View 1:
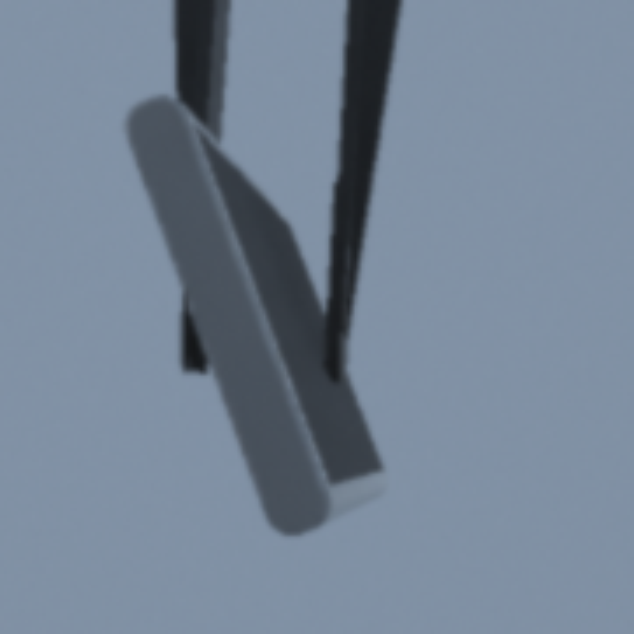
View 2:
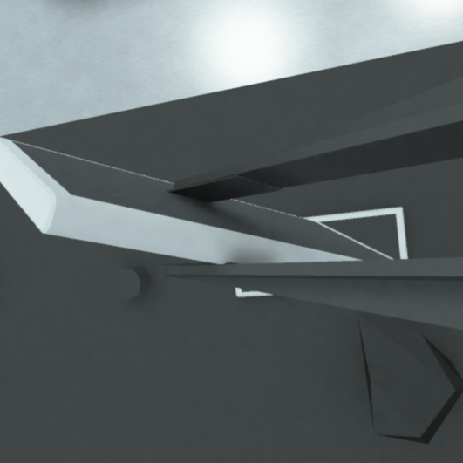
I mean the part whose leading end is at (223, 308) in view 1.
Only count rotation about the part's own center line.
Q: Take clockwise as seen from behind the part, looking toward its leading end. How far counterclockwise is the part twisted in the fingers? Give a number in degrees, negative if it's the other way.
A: -24

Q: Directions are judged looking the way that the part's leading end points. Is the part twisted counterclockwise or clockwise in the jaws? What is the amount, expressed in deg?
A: 24° clockwise

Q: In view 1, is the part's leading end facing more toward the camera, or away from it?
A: toward

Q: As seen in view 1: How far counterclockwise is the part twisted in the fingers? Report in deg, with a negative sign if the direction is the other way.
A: 24

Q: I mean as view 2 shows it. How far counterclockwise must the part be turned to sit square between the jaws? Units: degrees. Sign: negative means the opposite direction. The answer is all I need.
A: 24
